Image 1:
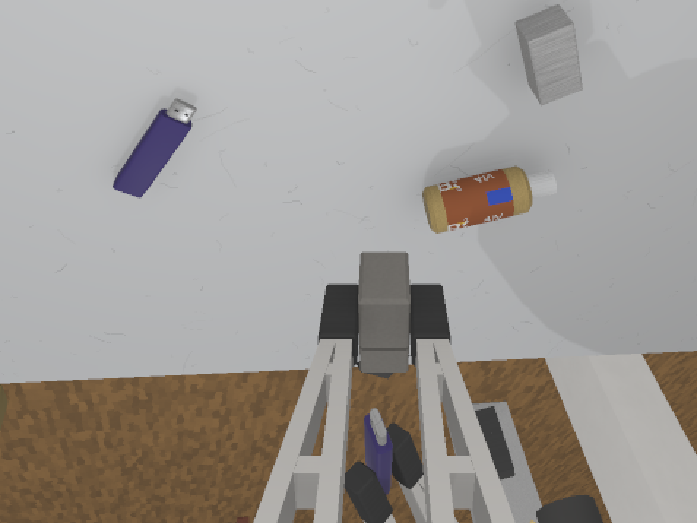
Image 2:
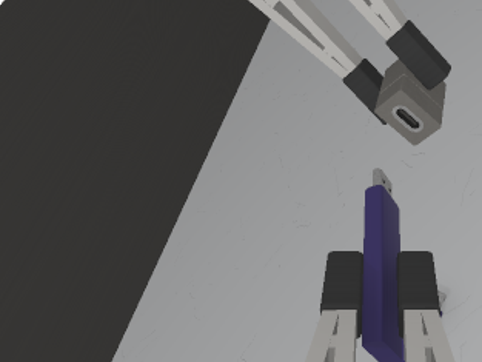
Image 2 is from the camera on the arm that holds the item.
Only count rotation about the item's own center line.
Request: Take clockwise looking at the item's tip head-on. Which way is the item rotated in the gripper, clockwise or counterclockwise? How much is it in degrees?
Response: Clockwise, 25°
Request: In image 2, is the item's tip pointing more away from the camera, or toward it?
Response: Away
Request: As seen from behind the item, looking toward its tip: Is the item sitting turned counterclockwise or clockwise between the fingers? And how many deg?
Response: Counterclockwise, 25°
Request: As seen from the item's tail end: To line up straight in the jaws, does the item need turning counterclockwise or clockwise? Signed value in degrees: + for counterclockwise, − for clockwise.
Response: -25
